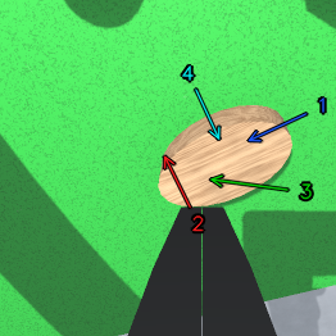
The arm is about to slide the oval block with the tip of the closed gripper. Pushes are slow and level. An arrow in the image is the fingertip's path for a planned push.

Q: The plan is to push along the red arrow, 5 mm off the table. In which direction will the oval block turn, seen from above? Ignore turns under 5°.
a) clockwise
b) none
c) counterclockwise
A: a
